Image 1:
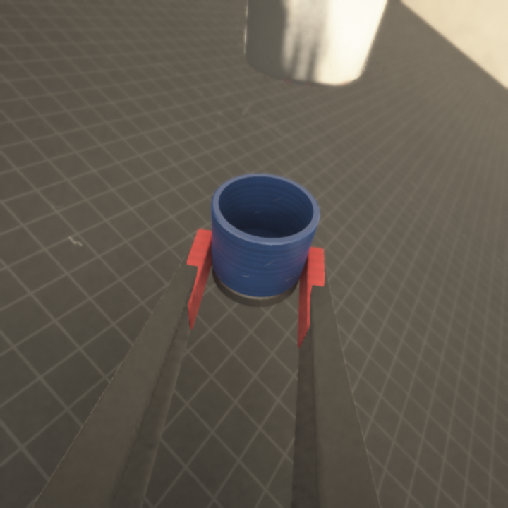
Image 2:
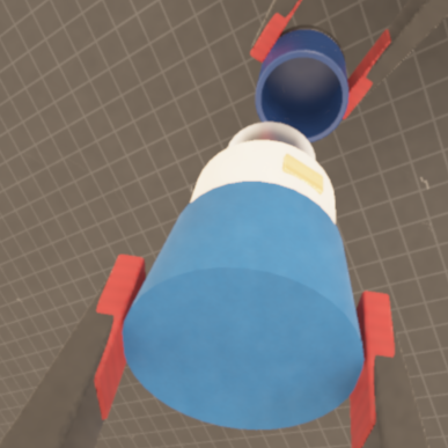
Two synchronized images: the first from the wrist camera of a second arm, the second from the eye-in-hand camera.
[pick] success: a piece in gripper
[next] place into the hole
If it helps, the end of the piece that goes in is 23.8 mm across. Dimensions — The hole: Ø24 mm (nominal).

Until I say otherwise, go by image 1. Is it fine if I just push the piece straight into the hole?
No. Move the piece 2.6 mm left and 8.7 mm closer to the camera. Then push it straight in.
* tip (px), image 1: [302, 64]
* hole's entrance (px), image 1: [266, 204]
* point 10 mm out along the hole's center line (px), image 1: [271, 169]
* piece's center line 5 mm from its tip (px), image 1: [308, 34]
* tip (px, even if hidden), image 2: [270, 164]
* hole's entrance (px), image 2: [301, 100]
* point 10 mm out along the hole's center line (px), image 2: [300, 113]
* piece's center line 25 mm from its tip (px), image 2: [262, 218]
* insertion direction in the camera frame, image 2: [0.11, -0.67, 0.74]
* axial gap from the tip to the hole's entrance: 29.1 mm
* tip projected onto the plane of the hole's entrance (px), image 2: [276, 118]
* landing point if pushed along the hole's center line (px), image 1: [279, 185]
